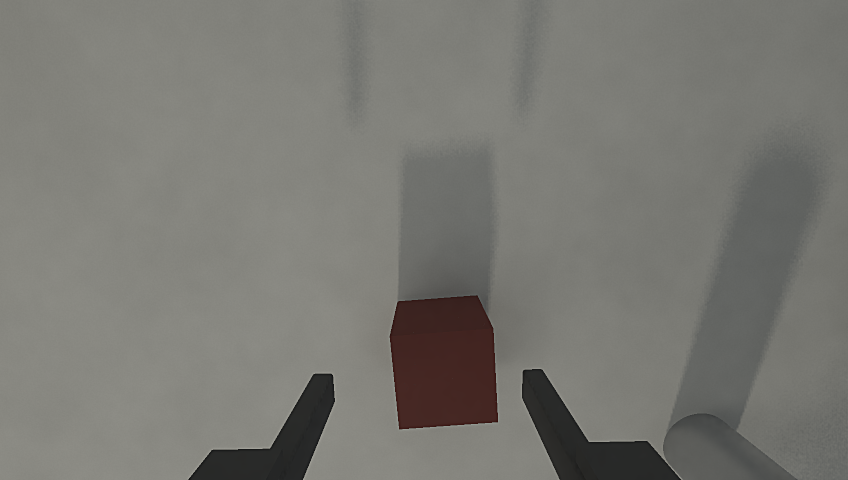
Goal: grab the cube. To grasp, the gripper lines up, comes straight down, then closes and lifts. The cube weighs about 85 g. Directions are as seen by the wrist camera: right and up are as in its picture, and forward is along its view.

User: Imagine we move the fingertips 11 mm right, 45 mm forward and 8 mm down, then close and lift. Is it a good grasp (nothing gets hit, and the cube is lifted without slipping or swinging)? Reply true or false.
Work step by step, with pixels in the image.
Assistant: Open fingertips: [377, 364] and [517, 361]
Their height above the table: 20 mm
Way in: clear.
The fingers overlap it by 25 mm from their tips.
Width at the pads: 45 mm
Once gripped, the pads press on it head-on.
Weight: about 85 g
Center of mass: [442, 355], 6 mm horizontally from the middle of where it's gripped
The pads can hold that.
Answer: true
